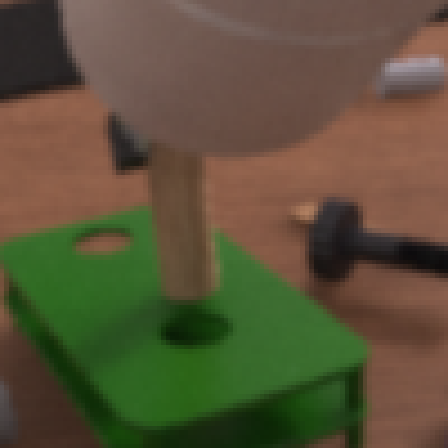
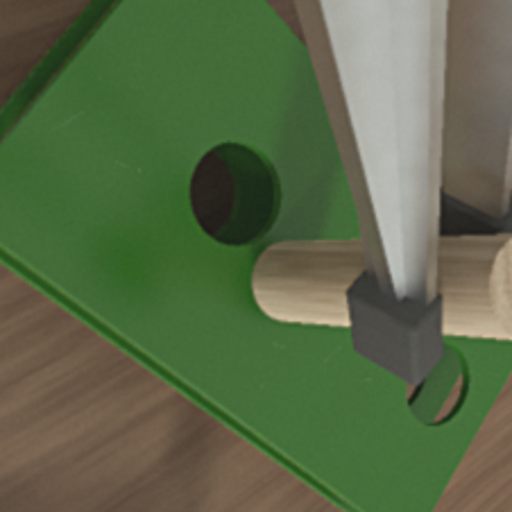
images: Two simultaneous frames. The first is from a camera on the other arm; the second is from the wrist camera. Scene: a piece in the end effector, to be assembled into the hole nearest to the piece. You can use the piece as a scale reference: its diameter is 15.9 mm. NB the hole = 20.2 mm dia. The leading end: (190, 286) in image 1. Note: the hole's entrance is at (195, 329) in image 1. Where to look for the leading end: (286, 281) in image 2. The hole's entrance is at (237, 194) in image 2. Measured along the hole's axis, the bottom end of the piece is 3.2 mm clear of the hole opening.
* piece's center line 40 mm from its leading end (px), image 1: (174, 155)
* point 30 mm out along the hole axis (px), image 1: (187, 226)
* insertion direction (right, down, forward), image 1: [0.06, 0.90, 0.43]
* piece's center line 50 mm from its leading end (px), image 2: (456, 285)
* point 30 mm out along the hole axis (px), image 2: (325, 197)
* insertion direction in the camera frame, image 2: [-0.66, -0.13, 0.74]
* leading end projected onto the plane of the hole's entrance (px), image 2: (278, 280)
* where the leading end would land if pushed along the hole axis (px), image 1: (191, 296)
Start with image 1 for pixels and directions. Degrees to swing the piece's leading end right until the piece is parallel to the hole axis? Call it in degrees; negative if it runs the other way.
-2
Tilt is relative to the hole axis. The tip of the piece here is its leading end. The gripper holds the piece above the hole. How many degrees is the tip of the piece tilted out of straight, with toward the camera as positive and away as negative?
-3°
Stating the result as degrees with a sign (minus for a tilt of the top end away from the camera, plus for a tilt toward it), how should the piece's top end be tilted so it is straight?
-3°
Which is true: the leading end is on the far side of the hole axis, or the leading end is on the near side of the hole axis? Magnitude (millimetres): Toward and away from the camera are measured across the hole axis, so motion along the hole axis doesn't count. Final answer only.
far side, 19 mm
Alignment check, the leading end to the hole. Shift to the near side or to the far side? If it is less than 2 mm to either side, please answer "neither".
near side
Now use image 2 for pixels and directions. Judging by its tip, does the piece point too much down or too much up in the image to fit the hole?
down
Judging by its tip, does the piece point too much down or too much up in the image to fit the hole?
down
